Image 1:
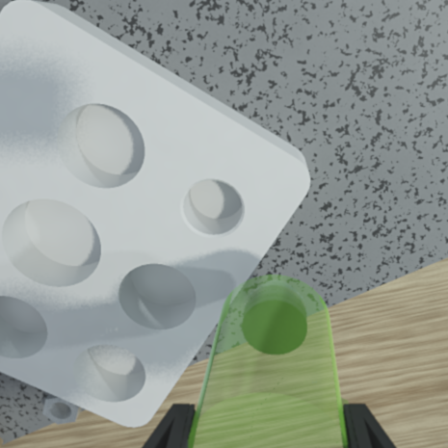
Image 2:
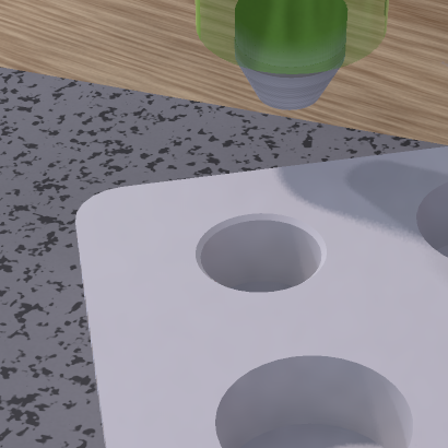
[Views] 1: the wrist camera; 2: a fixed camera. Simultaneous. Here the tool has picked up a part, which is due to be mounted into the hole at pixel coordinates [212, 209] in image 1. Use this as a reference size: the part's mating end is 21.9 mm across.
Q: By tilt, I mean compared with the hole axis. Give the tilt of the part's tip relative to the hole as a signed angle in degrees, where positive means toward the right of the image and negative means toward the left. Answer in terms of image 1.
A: +2.8°

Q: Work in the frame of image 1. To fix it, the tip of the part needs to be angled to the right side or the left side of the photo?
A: It needs to be angled to the left side.

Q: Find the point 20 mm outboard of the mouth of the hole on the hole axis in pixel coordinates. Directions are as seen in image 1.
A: [204, 232]

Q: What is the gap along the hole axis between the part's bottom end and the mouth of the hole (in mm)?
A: 11.6

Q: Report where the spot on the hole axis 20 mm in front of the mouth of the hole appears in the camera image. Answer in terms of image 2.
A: [258, 162]

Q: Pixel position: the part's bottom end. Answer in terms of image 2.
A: [288, 92]

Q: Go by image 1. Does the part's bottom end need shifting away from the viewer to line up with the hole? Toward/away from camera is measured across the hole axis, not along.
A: No

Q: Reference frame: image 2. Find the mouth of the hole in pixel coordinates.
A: [260, 251]

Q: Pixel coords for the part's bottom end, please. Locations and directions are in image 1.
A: [276, 294]

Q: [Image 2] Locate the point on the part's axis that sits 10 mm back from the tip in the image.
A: [289, 50]

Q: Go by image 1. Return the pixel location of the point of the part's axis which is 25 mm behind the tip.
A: [273, 340]

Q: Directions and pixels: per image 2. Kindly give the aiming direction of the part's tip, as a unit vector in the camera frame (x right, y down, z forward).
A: [0.04, 0.76, 0.65]

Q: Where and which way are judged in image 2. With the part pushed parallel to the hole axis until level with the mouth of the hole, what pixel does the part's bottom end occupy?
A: [288, 140]

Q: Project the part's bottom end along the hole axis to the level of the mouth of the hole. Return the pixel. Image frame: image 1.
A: [275, 277]
